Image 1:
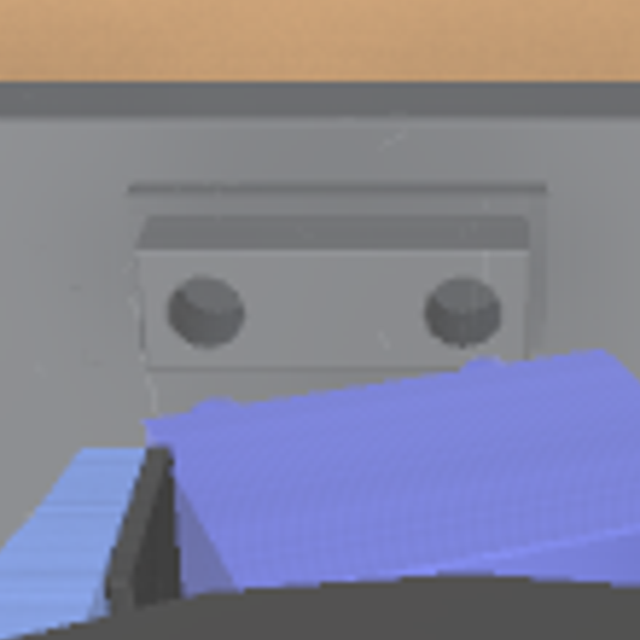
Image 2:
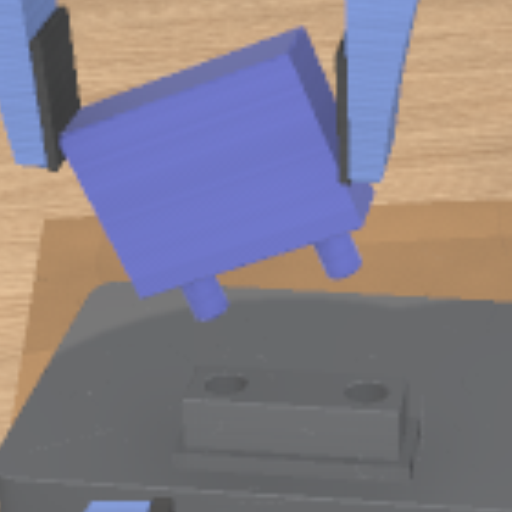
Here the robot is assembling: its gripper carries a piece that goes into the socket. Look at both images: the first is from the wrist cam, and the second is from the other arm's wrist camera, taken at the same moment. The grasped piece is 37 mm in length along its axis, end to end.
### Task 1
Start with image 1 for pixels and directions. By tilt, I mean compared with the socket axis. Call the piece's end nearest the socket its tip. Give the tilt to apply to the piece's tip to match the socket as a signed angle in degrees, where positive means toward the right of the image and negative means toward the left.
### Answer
+22°

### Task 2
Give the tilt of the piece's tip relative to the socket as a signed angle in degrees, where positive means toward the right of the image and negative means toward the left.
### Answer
-22°

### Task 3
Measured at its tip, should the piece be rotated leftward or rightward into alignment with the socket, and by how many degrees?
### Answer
Rightward, 22°

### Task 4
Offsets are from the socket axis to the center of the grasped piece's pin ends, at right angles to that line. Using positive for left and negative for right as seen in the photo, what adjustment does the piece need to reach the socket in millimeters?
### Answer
+2.5 mm

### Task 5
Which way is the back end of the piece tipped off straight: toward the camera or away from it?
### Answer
The back end is tipped toward the camera.

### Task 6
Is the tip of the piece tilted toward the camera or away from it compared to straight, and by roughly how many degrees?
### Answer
Away from the camera, 4°

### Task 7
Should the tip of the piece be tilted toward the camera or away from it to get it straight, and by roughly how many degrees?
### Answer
Toward the camera, 4°
